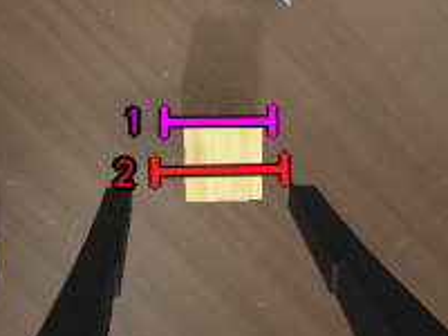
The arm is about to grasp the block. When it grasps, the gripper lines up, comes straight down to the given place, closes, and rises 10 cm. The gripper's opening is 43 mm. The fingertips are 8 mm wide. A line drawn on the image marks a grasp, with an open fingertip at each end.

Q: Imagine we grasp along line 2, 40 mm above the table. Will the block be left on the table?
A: Yes
